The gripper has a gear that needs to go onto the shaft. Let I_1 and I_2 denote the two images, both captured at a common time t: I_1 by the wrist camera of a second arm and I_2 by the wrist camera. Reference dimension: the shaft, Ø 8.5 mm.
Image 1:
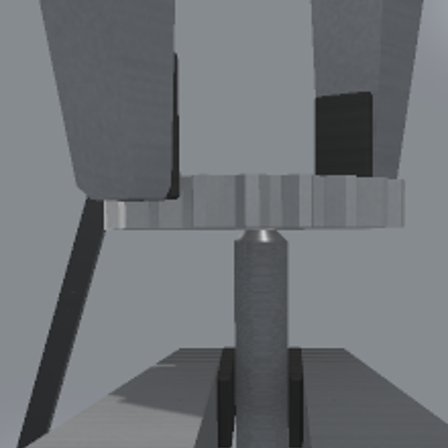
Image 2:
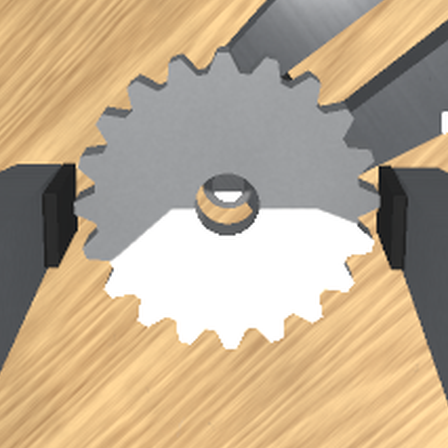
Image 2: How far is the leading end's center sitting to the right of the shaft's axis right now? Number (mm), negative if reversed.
-0.1
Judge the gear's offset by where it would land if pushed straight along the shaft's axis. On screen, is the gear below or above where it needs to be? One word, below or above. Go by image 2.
below
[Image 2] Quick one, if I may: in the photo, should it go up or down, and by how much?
Up, 1.2 mm
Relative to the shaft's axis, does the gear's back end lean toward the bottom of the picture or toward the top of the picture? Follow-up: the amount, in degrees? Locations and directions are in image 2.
up, 0.2 degrees
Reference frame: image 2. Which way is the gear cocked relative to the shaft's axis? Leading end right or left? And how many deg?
left, 0.3 degrees
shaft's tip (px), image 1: [260, 230]
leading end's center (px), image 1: [254, 228]
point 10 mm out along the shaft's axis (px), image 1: [259, 165]
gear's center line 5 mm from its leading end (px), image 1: [254, 196]
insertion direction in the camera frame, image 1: [0.01, 0.99, 0.12]
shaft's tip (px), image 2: [228, 185]
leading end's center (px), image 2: [227, 193]
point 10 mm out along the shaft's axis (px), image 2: [227, 201]
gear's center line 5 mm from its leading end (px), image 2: [227, 201]
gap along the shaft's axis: 0.3 mm
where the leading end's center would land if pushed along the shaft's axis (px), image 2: [227, 193]
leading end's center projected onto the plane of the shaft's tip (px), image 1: [254, 230]
